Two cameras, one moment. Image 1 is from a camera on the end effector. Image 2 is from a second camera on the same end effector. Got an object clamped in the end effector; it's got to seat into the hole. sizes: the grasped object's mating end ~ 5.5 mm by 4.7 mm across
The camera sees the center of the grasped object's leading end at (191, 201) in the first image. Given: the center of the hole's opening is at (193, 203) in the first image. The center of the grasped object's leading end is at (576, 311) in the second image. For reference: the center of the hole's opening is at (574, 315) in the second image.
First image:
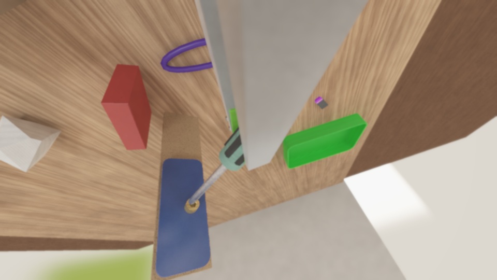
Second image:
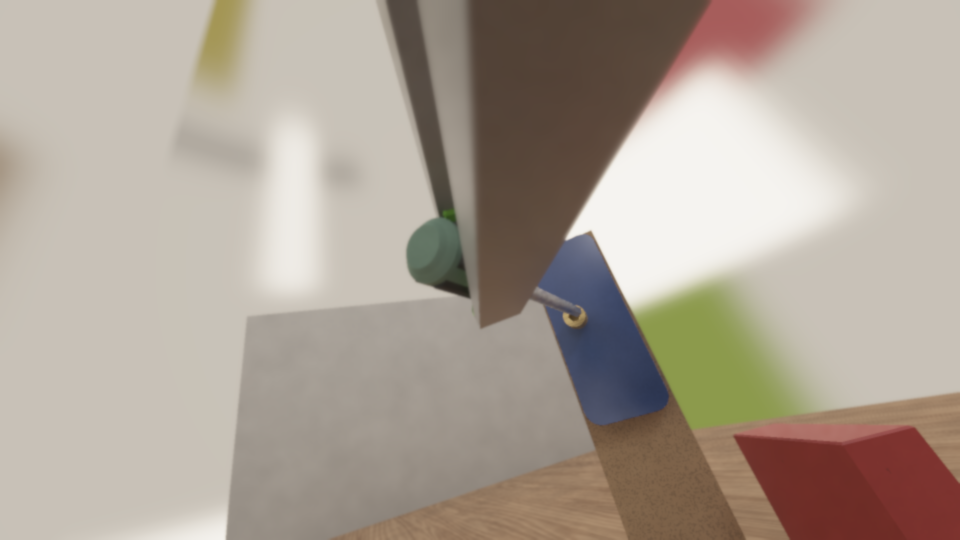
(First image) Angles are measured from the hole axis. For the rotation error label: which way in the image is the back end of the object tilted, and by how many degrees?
Right, 7°
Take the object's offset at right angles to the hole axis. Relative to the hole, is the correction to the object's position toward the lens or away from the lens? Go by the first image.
Away from the lens
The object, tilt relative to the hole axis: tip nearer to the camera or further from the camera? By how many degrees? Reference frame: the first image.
6° nearer
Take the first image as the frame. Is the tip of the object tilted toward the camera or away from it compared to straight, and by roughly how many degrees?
Toward the camera, 6°
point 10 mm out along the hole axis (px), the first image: (195, 199)
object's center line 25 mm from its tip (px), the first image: (203, 188)
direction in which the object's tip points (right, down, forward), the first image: [-0.57, 0.61, 0.55]
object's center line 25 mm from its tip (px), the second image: (558, 303)
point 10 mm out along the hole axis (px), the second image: (570, 311)
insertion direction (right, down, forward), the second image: [0.44, 0.32, 0.84]
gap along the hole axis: 5.4 mm
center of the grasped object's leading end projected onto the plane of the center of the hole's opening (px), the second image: (578, 313)
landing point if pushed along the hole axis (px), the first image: (189, 204)
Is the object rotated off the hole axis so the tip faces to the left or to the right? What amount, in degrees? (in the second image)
8° right
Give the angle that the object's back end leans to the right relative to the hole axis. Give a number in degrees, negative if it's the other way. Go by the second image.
-8
